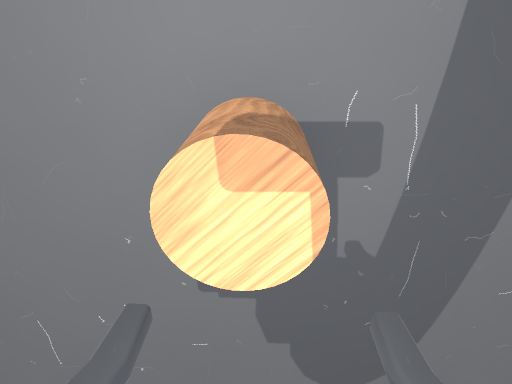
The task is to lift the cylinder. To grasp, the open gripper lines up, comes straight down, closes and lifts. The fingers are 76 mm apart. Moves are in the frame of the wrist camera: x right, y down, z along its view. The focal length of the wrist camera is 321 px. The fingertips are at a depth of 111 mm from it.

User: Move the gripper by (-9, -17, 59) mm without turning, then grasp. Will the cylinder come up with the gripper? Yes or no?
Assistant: No

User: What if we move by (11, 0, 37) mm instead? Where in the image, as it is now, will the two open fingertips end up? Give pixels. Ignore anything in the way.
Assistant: (201, 283) and (365, 289)

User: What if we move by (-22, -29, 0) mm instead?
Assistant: (89, 230) and (307, 236)
